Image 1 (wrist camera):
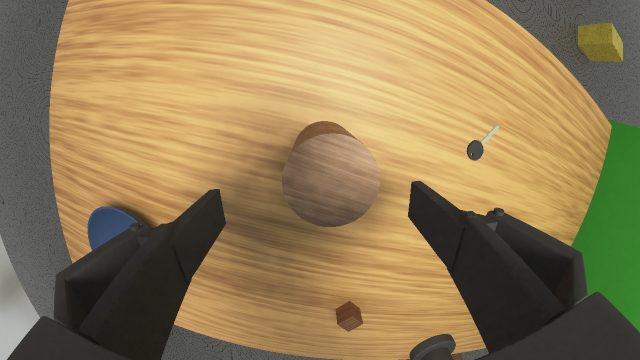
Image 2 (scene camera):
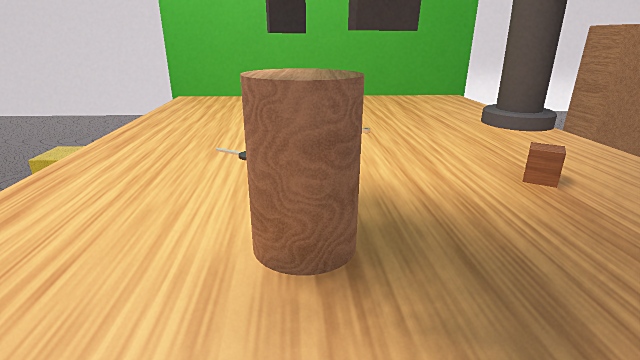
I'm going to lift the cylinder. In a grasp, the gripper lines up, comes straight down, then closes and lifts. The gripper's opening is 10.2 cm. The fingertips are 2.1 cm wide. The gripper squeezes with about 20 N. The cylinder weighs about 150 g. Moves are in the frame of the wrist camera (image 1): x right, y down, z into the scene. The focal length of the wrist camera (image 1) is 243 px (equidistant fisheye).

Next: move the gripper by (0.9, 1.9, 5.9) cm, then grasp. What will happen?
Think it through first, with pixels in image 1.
Open fingertips: (263, 223) and (392, 217)
Their height above the table: 6.1 cm
Way in: clear.
Between the pads: nothing. They close 0.3 cm to the side of it.
Answer: The fingers miss it, and close on air.
